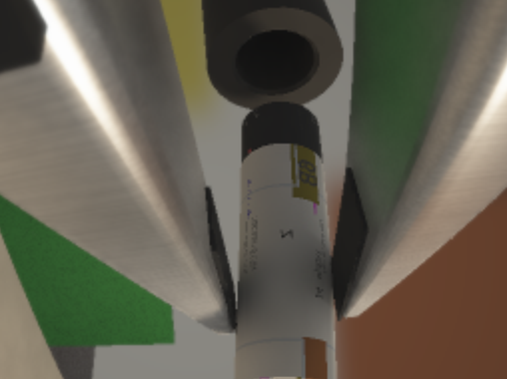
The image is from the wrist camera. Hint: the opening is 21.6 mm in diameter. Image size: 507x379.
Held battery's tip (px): (280, 127)
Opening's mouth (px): (275, 63)
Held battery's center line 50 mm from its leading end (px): (285, 300)
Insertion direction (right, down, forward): [-0.03, -0.87, 0.48]
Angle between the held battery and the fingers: 89°
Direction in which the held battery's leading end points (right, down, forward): [0.07, -0.87, 0.48]
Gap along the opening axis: 12.4 mm
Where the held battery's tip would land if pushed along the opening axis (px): (274, 96)
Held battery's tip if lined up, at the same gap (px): (282, 95)
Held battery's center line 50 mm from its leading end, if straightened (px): (308, 300)

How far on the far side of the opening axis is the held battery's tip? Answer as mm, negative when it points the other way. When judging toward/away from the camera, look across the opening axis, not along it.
+12.1

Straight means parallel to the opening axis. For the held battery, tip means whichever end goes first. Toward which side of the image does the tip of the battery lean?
Right
